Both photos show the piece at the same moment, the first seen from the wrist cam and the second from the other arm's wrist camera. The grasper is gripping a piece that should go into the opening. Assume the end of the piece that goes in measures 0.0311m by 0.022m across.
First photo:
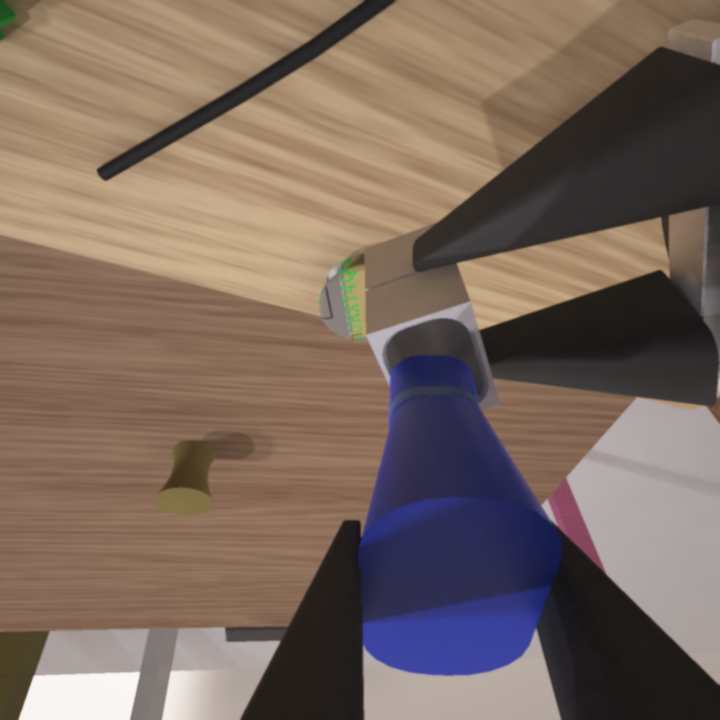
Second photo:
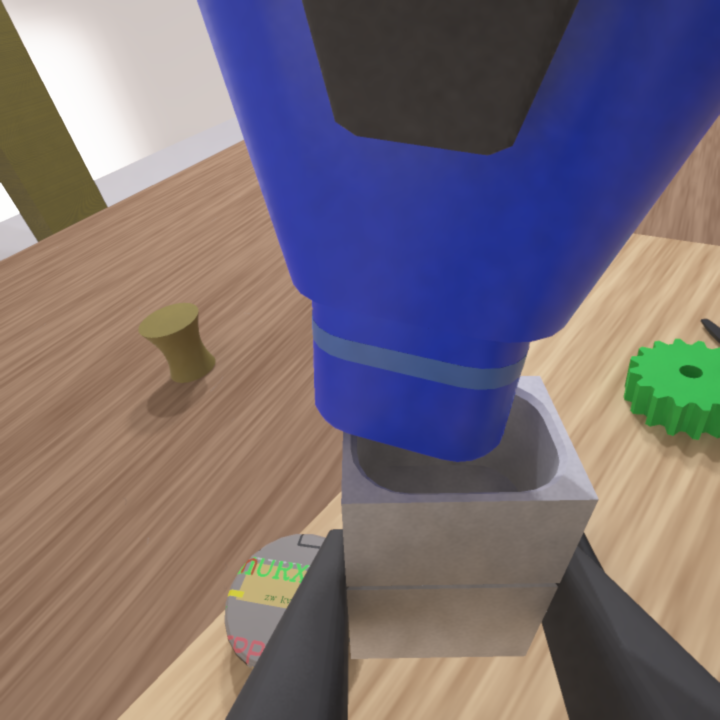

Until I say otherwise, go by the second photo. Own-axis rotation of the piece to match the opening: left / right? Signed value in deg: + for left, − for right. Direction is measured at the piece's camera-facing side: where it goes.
-20

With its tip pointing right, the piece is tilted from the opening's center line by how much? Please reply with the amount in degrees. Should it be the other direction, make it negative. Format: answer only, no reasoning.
-3

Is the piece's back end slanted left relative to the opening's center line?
no

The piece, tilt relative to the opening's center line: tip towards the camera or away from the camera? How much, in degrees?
2° towards

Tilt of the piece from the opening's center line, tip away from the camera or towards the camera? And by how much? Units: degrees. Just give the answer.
2° towards
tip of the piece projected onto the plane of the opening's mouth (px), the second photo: (409, 412)

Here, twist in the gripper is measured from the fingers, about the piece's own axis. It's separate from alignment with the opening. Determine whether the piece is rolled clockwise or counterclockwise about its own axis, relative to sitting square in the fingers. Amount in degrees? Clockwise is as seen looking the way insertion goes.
0°

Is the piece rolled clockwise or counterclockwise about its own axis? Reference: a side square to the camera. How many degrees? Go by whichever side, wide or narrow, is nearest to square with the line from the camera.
10° clockwise

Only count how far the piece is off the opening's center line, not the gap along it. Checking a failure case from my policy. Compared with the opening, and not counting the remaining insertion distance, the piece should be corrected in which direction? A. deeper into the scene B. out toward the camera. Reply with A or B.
B

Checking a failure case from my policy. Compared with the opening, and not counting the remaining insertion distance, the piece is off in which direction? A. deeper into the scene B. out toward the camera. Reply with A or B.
A
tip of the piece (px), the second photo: (410, 404)
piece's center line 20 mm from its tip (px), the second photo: (423, 300)
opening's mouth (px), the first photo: (436, 371)
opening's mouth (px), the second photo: (454, 431)
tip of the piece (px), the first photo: (428, 398)
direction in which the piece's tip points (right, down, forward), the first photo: [0.05, -0.57, 0.82]
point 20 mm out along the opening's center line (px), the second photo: (469, 330)
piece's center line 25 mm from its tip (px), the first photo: (435, 465)
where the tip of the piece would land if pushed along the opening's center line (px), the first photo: (427, 394)
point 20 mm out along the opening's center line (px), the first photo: (447, 423)

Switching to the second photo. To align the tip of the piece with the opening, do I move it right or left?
right

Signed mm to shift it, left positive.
-7.6 mm

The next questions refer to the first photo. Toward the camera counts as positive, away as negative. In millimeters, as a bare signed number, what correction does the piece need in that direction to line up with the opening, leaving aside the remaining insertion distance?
7.5

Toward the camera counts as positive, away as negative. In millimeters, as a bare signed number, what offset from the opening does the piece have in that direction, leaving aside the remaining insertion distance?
-7.5
